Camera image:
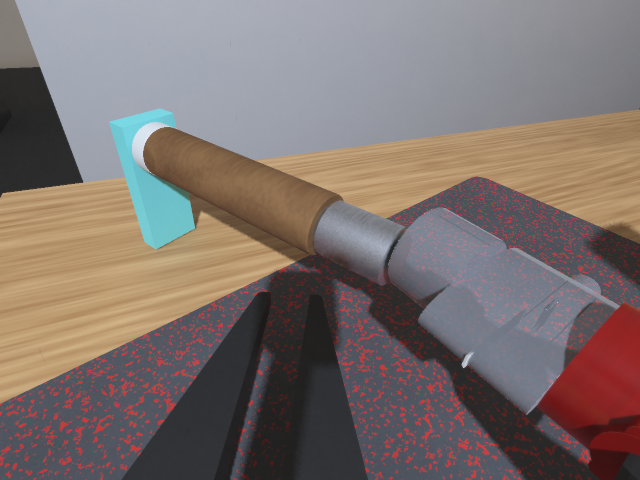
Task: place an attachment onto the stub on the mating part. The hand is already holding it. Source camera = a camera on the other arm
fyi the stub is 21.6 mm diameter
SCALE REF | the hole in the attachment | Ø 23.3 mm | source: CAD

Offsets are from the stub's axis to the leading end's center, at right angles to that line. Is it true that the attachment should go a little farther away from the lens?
Yes
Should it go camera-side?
No.
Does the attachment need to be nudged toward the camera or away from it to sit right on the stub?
Away from it
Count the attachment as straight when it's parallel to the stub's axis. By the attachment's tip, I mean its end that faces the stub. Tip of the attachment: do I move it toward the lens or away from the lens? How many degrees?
Toward the lens, 13°
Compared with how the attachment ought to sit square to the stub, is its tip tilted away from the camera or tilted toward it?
Away from the camera
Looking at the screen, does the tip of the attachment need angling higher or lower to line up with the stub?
Lower
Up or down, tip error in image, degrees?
Up 10°
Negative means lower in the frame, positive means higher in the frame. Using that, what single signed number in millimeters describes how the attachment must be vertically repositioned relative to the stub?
-6.2 mm
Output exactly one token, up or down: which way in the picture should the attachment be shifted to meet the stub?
down
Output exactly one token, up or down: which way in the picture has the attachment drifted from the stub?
up
